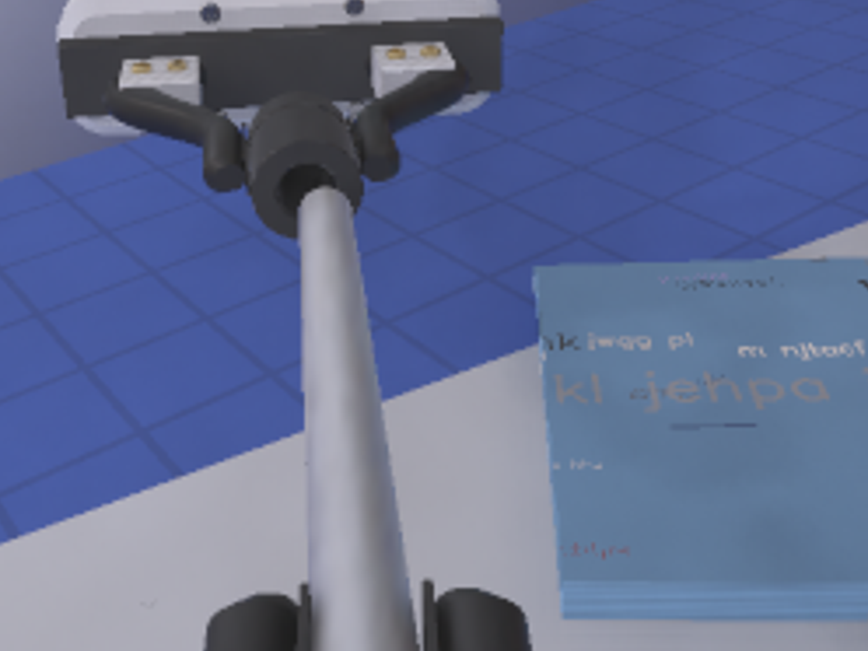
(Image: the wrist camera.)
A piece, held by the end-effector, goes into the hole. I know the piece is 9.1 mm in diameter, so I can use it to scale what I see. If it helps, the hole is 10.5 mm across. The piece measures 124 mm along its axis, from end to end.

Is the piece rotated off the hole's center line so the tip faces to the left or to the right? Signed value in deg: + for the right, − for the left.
2

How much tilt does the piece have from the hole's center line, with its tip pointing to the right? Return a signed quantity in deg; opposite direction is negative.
2

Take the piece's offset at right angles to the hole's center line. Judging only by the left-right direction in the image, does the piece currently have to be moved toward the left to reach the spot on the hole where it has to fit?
Yes

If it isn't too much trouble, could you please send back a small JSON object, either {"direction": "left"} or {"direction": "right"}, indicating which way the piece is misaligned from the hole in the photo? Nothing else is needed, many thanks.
{"direction": "right"}

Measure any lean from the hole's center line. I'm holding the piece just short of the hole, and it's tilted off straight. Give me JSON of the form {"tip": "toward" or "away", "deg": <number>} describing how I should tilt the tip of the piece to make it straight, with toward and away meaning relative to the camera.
{"tip": "toward", "deg": 8}

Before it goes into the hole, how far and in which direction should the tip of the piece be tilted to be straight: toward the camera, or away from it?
8° toward the camera

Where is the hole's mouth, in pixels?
(307, 191)

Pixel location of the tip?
(325, 212)

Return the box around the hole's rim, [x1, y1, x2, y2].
[278, 165, 336, 217]

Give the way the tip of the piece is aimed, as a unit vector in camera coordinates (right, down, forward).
[-0.07, -0.28, 0.96]

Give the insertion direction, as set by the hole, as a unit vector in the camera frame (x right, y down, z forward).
[-0.13, -0.40, 0.91]

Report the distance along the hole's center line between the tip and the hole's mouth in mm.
8.7 mm
